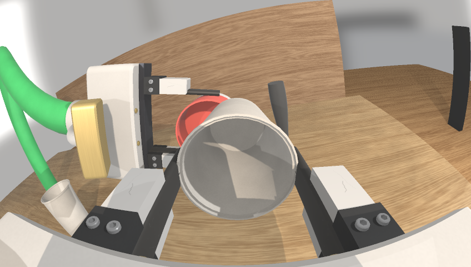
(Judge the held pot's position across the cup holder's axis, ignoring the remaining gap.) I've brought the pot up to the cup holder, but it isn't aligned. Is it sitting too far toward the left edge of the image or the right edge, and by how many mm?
The right edge, 23.5 mm
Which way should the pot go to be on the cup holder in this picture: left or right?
left
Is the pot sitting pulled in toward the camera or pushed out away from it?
Pulled in toward the camera, 14.7 mm.
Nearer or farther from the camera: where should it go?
farther
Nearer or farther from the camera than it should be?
nearer
